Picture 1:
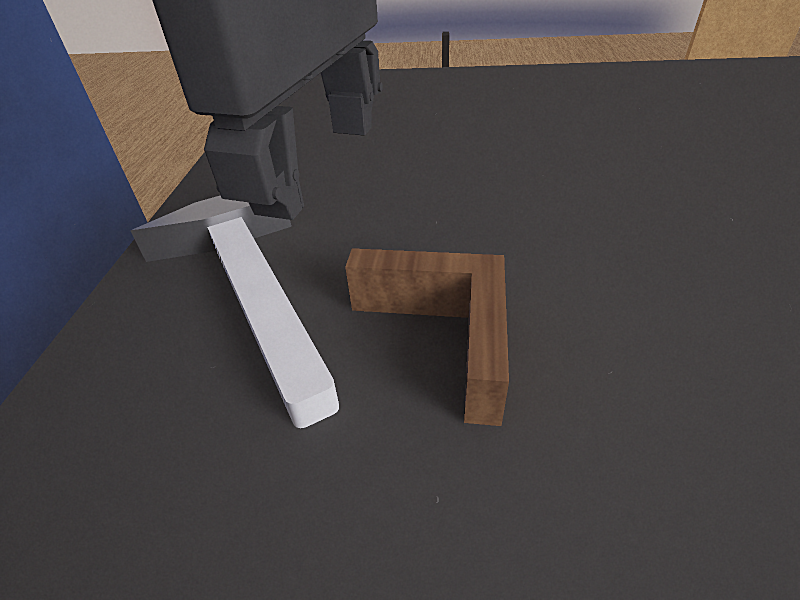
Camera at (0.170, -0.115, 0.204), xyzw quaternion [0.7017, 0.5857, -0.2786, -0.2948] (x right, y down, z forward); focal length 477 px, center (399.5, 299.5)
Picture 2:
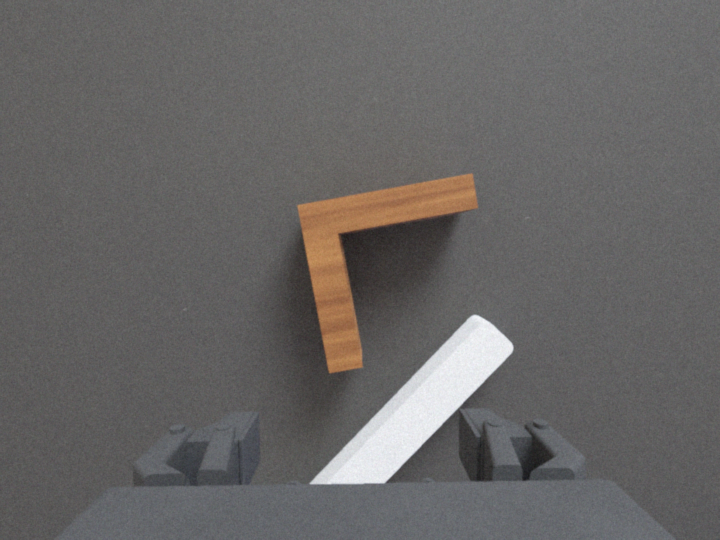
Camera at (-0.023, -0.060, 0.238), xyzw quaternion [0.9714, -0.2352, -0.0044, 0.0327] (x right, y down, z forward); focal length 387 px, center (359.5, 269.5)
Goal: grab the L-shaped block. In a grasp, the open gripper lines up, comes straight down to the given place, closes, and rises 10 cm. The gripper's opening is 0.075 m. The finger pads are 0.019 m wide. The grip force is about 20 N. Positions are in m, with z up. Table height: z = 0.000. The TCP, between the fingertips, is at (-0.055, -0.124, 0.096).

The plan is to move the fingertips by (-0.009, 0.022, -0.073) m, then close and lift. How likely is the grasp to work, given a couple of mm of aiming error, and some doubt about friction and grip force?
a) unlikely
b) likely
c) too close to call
b

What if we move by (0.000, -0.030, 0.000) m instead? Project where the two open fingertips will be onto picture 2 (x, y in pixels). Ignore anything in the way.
(297, 504) and (493, 501)

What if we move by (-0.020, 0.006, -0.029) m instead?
(229, 412) and (395, 410)

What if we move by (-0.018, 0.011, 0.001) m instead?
(202, 433) and (403, 430)

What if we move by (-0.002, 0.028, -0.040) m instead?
(249, 344) and (406, 342)

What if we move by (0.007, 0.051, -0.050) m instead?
(249, 291) and (400, 289)

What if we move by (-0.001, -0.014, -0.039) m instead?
(292, 423) and (448, 421)

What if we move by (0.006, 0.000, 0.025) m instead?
(257, 466) and (496, 462)

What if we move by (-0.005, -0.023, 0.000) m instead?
(276, 494) and (473, 491)
